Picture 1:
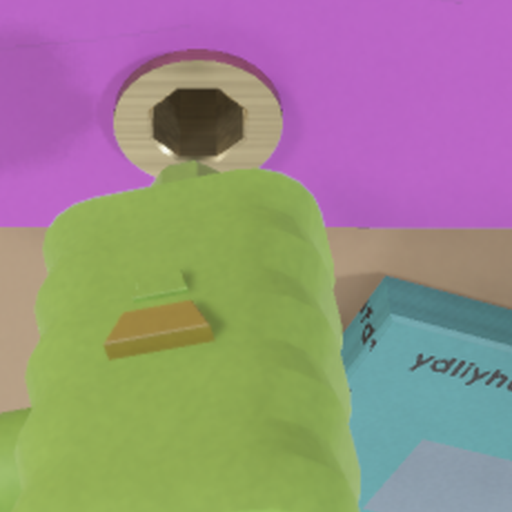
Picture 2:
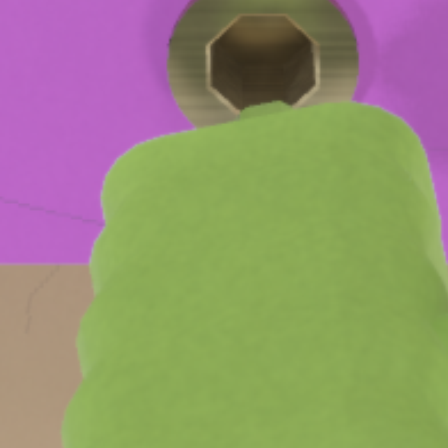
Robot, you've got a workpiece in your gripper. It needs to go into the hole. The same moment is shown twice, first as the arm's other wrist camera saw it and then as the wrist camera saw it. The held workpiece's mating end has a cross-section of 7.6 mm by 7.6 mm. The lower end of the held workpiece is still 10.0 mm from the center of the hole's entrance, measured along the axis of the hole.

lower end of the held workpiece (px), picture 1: [190, 189]
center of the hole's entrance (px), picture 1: [198, 125]
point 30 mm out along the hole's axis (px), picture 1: [197, 380]
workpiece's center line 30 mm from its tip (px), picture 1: [189, 442]
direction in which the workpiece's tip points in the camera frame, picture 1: [-0.01, -0.59, 0.81]
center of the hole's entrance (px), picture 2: [263, 67]
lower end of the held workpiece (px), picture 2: [272, 136]
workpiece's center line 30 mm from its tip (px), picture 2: [273, 421]
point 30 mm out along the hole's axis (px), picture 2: [264, 253]
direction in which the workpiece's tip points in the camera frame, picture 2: [0.01, -0.52, 0.85]
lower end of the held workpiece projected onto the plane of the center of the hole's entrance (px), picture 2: [271, 83]
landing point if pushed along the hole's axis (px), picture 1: [190, 114]
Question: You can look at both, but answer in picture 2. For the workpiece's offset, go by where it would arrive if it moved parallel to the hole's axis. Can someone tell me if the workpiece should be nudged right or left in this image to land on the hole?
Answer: It should be nudged left.
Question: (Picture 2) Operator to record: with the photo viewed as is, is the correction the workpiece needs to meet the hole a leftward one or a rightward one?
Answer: Leftward
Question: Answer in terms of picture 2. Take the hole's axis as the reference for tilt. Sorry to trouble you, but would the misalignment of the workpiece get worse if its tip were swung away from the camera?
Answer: No
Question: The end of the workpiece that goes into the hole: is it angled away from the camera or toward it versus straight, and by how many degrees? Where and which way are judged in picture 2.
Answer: Toward the camera, 8°
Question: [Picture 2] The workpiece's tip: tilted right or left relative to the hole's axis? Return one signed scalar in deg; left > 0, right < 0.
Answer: 0
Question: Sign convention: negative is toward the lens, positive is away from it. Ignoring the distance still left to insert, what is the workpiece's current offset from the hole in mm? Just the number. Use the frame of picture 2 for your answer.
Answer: 1.5
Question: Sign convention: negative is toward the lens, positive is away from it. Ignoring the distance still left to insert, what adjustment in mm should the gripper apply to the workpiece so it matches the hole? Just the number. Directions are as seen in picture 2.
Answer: -1.5
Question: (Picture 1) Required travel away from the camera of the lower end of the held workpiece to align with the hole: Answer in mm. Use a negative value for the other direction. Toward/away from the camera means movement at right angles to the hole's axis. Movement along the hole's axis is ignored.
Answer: 1.5
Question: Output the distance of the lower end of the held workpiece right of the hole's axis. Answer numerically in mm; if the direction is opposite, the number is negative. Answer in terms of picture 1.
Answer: -0.7
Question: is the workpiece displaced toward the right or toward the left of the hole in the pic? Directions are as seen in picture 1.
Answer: toward the left
